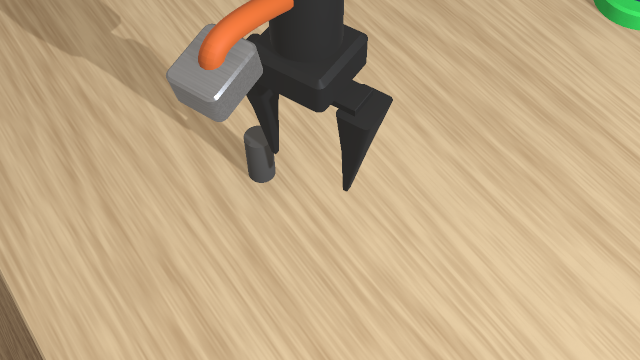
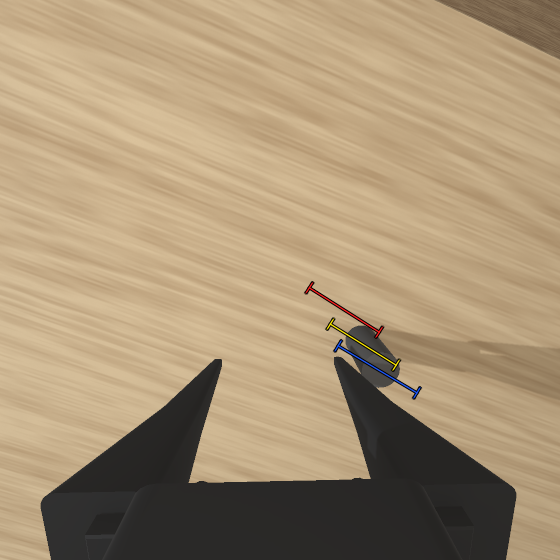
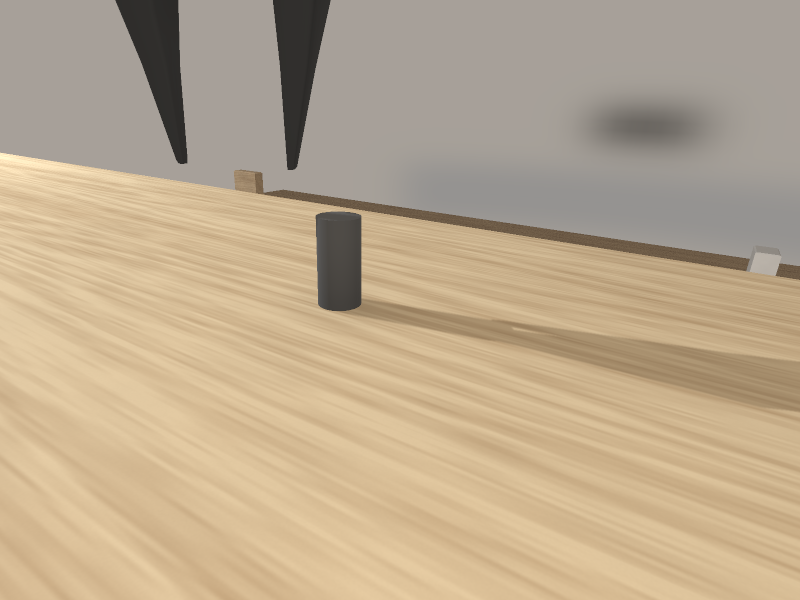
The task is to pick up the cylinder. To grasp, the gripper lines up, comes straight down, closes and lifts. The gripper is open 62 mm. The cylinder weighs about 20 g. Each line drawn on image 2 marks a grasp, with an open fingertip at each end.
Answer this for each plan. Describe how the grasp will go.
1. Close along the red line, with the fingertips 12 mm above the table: A finger hits the cylinder on the way in.
